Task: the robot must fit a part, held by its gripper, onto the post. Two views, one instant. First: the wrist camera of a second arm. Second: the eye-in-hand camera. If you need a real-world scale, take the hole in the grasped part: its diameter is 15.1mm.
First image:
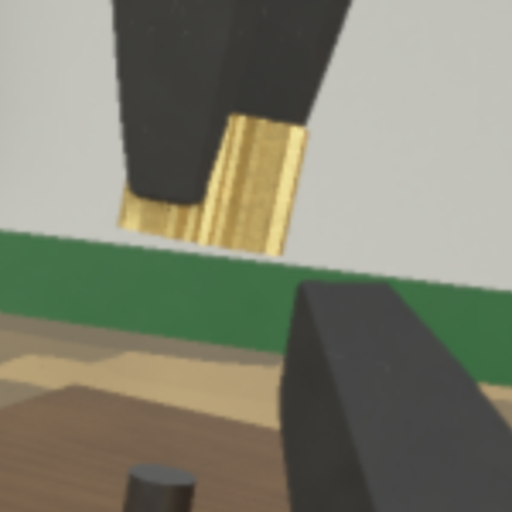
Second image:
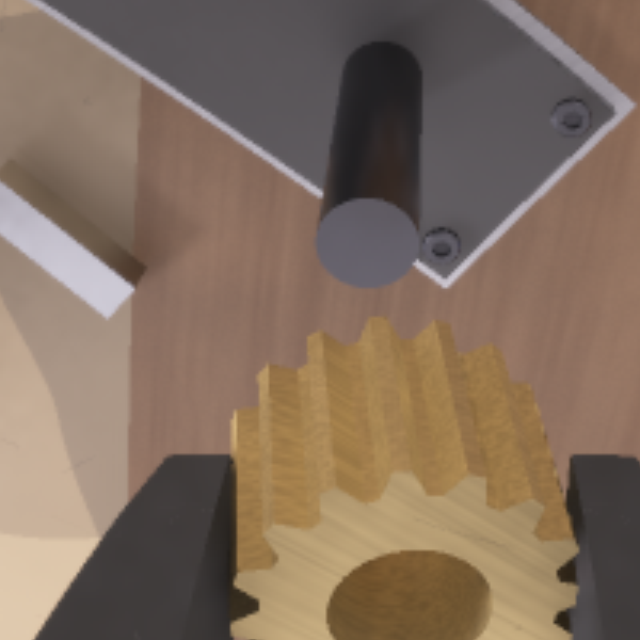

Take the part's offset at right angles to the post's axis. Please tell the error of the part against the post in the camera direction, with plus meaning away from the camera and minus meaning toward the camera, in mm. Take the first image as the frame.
+4.0 mm

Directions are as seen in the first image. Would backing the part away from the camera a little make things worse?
Yes

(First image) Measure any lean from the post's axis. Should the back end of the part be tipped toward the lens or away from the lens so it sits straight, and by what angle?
Toward the lens, 6°

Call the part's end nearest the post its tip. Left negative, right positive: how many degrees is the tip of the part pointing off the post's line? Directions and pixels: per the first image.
-3°

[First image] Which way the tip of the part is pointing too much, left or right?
It points too much to the left.
